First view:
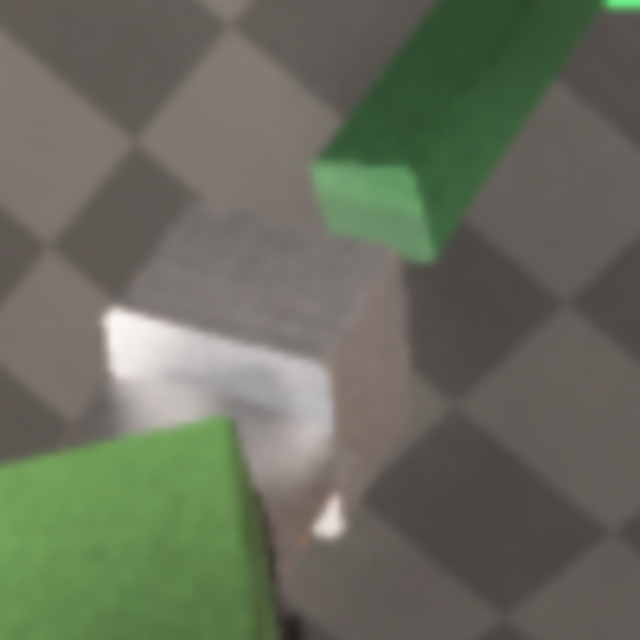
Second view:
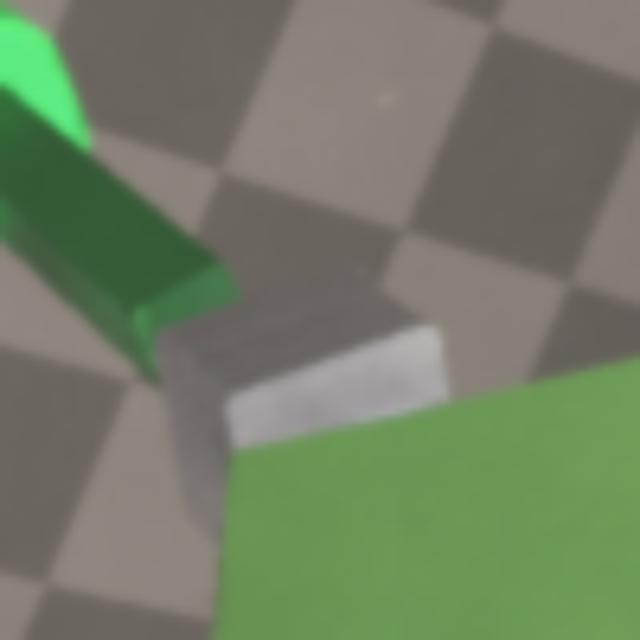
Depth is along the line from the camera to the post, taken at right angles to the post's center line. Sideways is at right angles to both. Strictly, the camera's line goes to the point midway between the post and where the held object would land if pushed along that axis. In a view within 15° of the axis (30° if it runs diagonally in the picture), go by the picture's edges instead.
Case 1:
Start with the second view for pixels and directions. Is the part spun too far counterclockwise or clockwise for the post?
Clockwise

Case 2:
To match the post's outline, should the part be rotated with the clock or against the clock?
against
